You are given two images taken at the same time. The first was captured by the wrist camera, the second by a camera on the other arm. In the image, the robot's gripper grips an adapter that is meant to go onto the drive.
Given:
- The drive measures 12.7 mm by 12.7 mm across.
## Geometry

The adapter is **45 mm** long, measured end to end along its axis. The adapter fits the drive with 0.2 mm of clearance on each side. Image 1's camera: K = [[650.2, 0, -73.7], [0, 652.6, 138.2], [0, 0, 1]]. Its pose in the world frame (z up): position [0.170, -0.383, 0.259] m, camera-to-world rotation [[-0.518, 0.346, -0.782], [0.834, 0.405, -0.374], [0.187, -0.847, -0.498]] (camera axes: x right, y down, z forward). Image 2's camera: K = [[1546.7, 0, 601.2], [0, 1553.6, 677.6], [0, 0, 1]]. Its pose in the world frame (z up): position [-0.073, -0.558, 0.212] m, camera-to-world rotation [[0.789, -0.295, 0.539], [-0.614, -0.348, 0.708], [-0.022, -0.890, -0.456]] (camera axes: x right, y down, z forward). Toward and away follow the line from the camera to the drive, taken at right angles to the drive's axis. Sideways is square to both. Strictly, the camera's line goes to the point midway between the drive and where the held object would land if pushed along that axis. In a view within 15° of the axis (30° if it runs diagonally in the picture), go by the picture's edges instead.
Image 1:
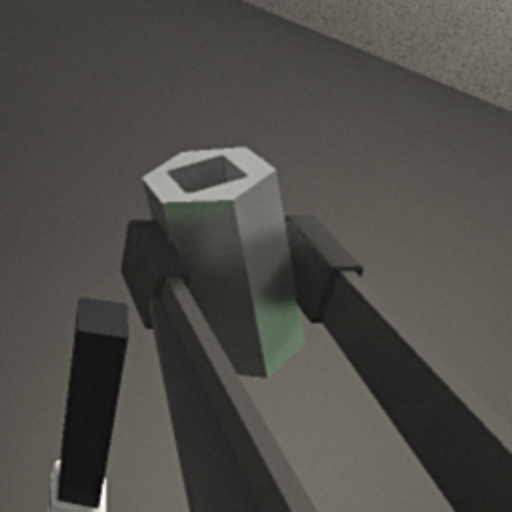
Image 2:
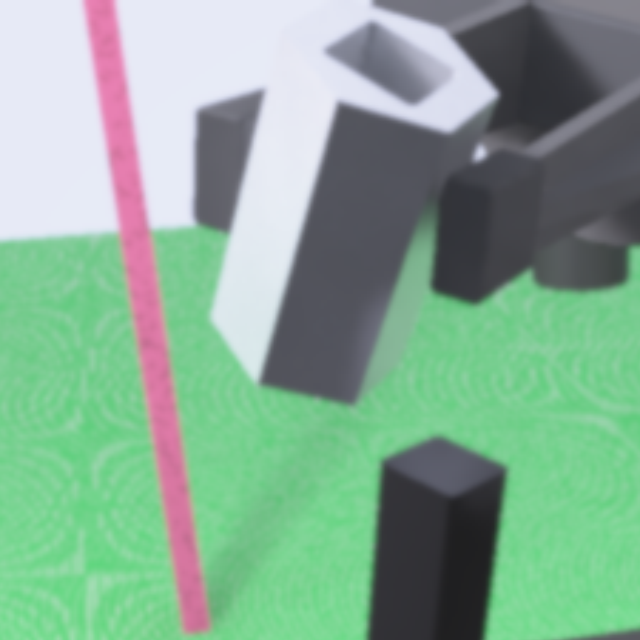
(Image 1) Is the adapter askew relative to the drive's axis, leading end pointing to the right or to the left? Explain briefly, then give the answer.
Leading end at (239, 340)
30 mm back along its center line: (217, 232)
If it were straight, that would be at (268, 237)
The difference has a component of 50.6 px to the left
At about 5.09 px/mm, that's 50.6 / 5.09 = 9.9 mm
Its back end leans asin(9.9 / 30) = 19° that way, so its leading end points to the right
=> Right
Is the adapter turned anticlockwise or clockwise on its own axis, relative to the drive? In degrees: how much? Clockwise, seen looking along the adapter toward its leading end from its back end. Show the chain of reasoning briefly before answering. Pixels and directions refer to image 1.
Across its leading end, its midline runs from (190, 353) to (289, 327)
Matched to the drive, that would run from (187, 345) to (294, 335)
So it's rolled about 14° anticlockwise
=> Anticlockwise, 14°
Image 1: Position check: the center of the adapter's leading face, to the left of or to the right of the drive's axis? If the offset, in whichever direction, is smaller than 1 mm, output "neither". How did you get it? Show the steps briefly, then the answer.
Leading end at (239, 340), drive at (102, 316)
Gap along the axis ≈ 4.5 mm
Pushed straight on, it lands at (235, 354)
Its miss has a component of 138.2 px to the right
Scale that way ≈ 4.35 px/mm
Offset = 138.2 / 4.35 = 31.8 mm
=> Right
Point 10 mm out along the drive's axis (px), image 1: (107, 286)
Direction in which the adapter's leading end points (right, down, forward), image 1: [0.31, 0.90, 0.30]
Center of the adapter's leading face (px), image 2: (307, 342)
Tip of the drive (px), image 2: (445, 464)
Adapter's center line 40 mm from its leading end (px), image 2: (382, 96)
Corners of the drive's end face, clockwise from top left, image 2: (377, 460), (438, 434), (511, 467), (452, 496)
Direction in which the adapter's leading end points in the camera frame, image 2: [-0.37, 0.61, 0.70]
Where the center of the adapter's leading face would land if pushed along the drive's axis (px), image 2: (305, 372)
